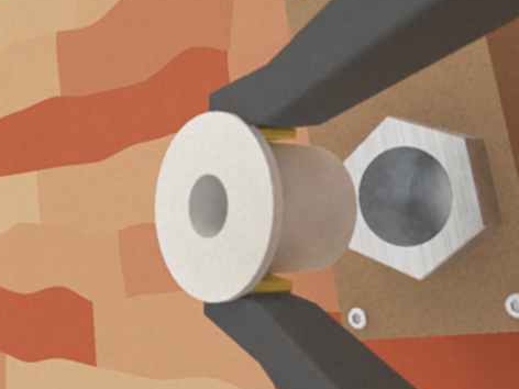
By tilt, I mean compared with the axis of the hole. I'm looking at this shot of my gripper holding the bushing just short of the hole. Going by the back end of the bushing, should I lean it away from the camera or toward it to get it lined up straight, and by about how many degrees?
Toward the camera, 9°
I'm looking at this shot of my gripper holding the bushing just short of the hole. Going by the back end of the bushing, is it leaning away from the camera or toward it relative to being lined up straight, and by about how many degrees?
Away from the camera, 9°
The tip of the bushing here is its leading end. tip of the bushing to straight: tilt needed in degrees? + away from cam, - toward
+9°
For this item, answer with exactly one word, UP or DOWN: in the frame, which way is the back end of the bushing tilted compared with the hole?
UP
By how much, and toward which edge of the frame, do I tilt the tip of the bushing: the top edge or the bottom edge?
3° toward the top edge
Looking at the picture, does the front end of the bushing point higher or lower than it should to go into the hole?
lower
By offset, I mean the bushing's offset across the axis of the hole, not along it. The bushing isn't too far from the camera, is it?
No, it isn't.
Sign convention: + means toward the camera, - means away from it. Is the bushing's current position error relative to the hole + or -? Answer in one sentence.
The error is +.
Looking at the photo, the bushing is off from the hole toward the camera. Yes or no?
Yes
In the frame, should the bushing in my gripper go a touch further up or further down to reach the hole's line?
up
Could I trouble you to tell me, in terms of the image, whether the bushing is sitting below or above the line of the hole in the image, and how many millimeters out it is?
Below, 2 mm
